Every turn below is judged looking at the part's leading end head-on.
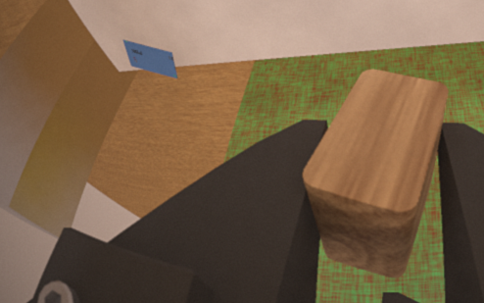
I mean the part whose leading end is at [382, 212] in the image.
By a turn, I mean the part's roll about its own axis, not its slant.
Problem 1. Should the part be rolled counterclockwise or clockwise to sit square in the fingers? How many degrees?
clockwise, 17 degrees
